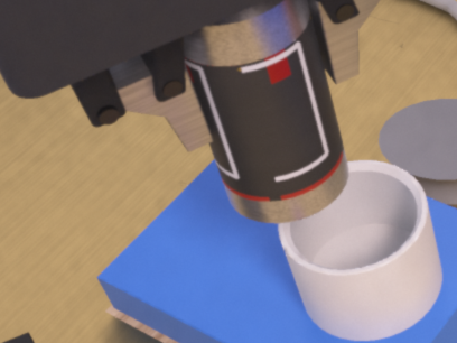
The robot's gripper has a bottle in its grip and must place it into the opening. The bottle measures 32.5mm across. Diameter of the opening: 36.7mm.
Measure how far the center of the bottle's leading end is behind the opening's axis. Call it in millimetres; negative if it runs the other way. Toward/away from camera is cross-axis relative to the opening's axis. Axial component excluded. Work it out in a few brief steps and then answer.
Leading end at (289, 185), opening at (352, 214)
Gap along the axis ≈ 22.5 mm
Pushed straight in, it lands at (308, 239)
Its miss has a component of 10.5 px toward the viewer
Scale that way ≈ 2.63 px/mm
Offset = 10.5 / 2.63 = 4.0 mm
Final answer: -4.0
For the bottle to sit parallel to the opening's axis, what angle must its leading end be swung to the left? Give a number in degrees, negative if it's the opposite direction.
-1
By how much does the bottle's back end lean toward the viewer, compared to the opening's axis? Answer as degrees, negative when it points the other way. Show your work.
Leading end at (289, 185)
50 mm back along its center line: (244, 31)
If it were straight, that would be at (241, 42)
The difference has a component of 9.9 px away from the viewer
At about 2.66 px/mm, that's 9.9 / 2.66 = 3.7 mm
Its back end leans asin(3.7 / 50) = 4° that way, so its leading end points toward the viewer
Final answer: -4
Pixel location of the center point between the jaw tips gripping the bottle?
(266, 97)
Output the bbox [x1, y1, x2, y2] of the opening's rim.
[288, 167, 416, 265]
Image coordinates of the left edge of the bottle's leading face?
(237, 200)
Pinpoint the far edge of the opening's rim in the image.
(338, 170)
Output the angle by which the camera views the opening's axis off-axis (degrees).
43°
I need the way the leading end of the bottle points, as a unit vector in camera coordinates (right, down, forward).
[0.11, 0.72, 0.69]
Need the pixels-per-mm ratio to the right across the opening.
3.6
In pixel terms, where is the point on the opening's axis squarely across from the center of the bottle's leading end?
(336, 159)
